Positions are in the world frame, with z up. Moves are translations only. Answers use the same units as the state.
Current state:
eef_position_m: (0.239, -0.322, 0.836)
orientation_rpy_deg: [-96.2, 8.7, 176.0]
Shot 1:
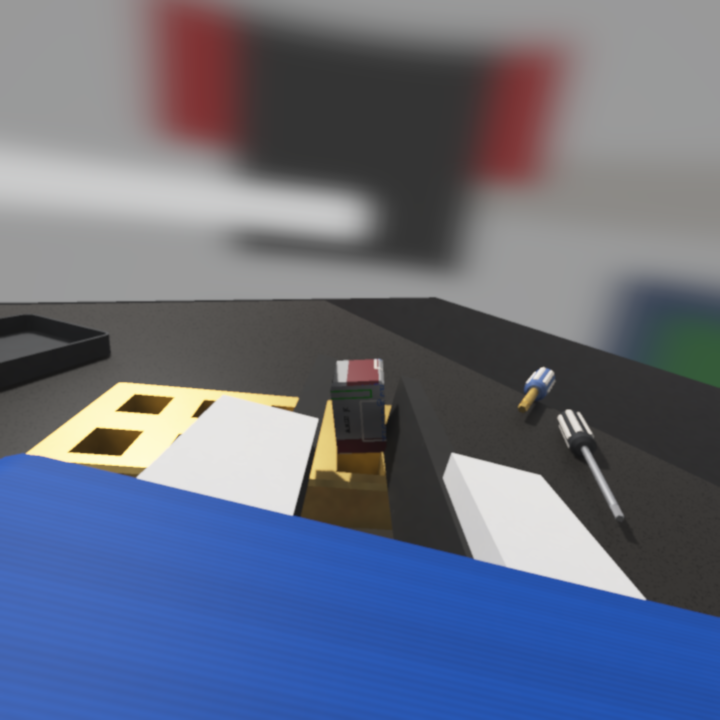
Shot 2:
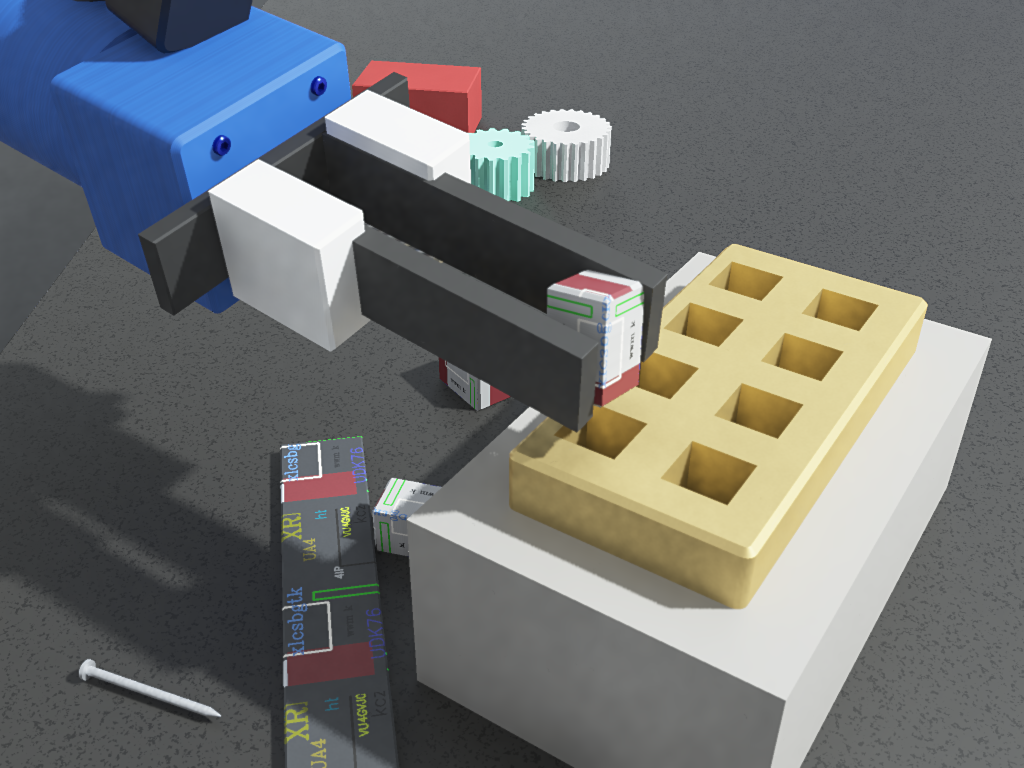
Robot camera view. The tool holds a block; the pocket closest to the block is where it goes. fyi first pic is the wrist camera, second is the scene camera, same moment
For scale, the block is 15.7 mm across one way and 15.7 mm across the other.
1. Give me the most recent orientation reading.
[-96.2, 8.7, 176.0]
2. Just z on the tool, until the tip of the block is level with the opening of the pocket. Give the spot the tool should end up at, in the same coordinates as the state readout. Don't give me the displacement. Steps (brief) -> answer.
Now at (0.239, -0.322, 0.836)
Move by (0.000, 0.000, -0.010)
x: 0.239 + 0.000 = 0.239
y: -0.322 + 0.000 = -0.322
z: 0.836 - 0.010 = 0.826
Final answer: (0.239, -0.322, 0.826)
